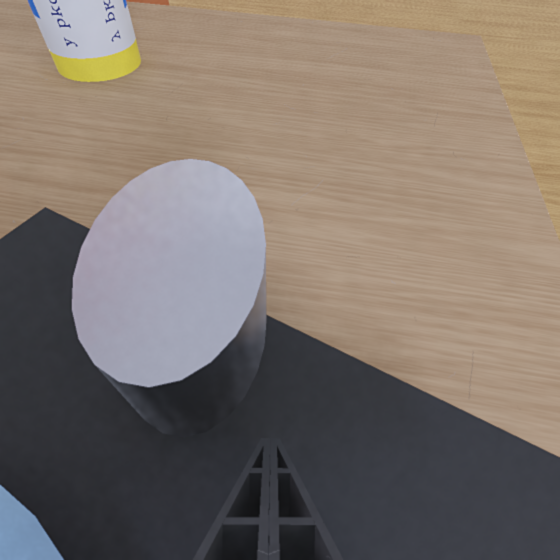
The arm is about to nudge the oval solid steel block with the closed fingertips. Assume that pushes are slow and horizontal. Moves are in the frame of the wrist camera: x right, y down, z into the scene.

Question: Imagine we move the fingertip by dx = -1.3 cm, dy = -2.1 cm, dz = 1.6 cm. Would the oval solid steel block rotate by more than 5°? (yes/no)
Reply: no
